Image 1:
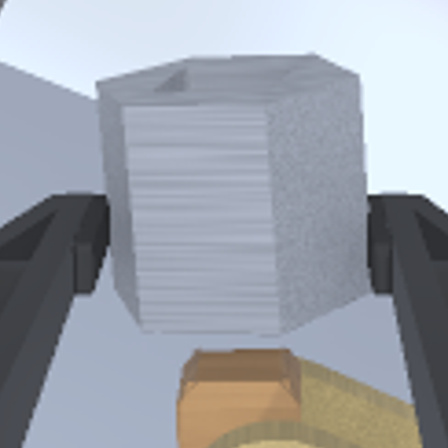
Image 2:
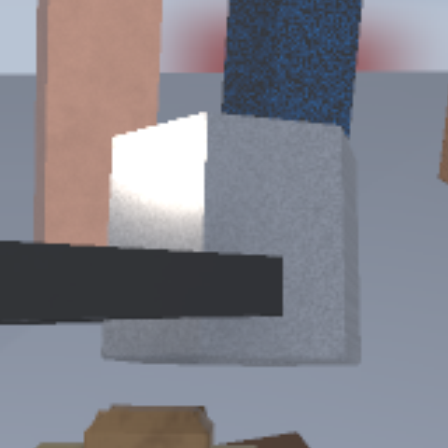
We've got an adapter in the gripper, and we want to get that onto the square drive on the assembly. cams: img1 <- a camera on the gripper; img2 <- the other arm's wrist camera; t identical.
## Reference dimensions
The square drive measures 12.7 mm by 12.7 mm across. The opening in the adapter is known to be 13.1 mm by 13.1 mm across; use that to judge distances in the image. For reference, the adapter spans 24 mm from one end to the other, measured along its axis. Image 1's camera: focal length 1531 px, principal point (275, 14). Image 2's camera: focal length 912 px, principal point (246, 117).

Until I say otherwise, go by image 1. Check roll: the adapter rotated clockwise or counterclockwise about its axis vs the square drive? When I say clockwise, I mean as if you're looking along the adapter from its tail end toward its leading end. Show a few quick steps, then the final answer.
Across its leading end, its midline runs from (121, 290) to (365, 293)
Matched to the square drive, that would run from (116, 300) to (366, 284)
So it's rolled about 12° clockwise
Answer: Clockwise

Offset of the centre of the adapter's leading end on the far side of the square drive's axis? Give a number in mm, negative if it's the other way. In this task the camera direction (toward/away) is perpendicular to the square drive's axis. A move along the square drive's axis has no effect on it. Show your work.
Image 1: leading end at (241, 292), square drive at (240, 365)
Image 2: leading end at (236, 362), square drive at (153, 408)
Let g be the gap along the axis, d the offset away from image 1's camera, and s the offset to the right in image 1
s ≈ 0.3 mm
In image 1 it looks 7.8 mm out along the axis: 0.93 g + 0.37 d = 7.8
In image 2 it looks 8.7 mm across the axis (right is positive): 1.0 d - 0.06 s = 8.7
Solving: g = 4.9 mm, d = 8.7 mm
Answer: 8.7

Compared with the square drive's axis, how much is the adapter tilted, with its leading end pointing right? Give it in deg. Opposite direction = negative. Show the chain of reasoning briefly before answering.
Leading end at (241, 292)
20 mm back along its center line: (227, 114)
If it were straight, that would be at (237, 113)
The difference has a component of 9.4 px left
At about 9.3 px/mm, that's 9.4 / 9.3 = 1.0 mm
Its tail end leans asin(1.0 / 20) = 3° that way, so its leading end points right
Answer: 3
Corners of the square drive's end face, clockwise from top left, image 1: (192, 347), (290, 345), (290, 384), (186, 385)
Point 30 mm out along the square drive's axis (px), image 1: (233, 83)
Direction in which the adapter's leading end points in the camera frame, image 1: [0.07, 0.98, 0.16]
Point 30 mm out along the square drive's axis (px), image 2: (164, 135)
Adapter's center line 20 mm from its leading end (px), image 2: (239, 181)
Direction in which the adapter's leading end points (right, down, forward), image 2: [-0.01, 0.96, -0.29]
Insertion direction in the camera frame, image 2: [-0.01, 0.97, -0.24]
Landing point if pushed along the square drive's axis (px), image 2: (235, 409)
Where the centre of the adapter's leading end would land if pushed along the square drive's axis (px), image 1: (242, 334)
